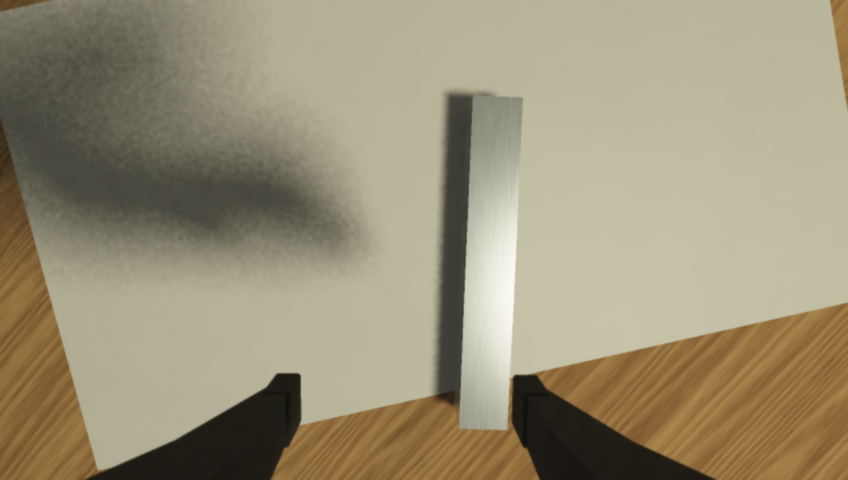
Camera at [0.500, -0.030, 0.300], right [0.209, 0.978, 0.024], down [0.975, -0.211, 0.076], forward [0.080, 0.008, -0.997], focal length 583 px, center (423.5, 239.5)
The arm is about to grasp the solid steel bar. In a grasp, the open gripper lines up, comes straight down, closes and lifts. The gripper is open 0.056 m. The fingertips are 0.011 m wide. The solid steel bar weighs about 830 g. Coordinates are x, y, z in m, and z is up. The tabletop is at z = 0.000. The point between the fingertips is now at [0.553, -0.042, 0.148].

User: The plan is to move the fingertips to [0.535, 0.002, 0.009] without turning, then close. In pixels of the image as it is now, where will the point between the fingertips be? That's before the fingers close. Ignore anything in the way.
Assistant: [486, 248]

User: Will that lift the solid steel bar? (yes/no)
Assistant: yes

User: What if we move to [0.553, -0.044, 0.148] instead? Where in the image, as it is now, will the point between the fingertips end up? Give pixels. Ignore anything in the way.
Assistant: [400, 400]

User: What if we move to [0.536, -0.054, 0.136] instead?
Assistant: [356, 336]

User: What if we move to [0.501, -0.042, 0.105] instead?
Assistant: [374, 205]

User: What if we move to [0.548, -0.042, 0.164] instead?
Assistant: [402, 400]
